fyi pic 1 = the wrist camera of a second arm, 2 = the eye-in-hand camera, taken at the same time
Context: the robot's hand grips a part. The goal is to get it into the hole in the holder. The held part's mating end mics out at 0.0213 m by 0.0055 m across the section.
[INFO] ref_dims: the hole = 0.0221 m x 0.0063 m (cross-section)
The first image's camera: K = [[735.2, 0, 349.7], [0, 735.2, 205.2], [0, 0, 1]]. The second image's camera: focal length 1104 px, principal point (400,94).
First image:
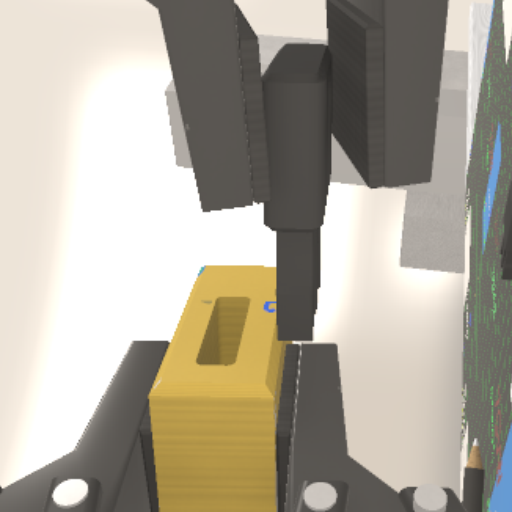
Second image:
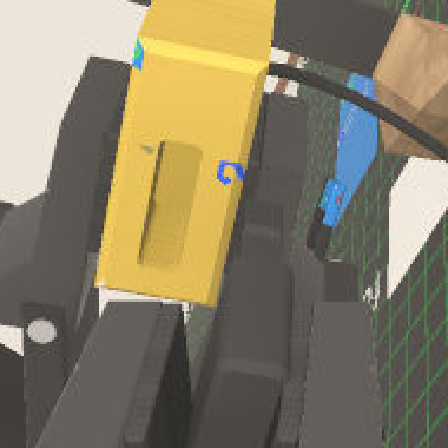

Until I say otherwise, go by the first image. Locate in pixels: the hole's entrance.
(225,328)
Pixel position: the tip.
(300,309)
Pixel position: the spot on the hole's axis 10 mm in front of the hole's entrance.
(222,276)
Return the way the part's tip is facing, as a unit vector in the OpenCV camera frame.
[-0.02, 0.93, 0.37]
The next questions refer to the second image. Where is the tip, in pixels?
(250,257)
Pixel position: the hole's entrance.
(169,207)
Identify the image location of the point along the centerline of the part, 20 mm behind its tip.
(242,339)
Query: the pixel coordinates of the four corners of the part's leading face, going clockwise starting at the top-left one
(246,198), (284,206), (253,313), (217,306)
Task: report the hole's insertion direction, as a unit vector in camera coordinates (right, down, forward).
[-0.07, -0.40, 0.91]
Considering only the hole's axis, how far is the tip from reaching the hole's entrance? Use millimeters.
5.4 mm
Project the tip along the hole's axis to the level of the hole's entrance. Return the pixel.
(252,238)
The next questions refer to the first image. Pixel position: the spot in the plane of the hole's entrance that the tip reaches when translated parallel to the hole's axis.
(300,337)
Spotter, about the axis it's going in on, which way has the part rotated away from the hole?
Clockwise
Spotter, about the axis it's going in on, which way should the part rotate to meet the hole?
Counterclockwise
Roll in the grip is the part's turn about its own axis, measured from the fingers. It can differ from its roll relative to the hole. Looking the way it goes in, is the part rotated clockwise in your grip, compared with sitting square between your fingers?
Yes
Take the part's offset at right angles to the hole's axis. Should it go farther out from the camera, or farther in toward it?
Farther out from the camera, 4.1 mm.
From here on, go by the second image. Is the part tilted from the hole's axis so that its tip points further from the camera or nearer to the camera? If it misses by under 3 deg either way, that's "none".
none
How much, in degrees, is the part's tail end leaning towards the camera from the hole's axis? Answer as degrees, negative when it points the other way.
0.0
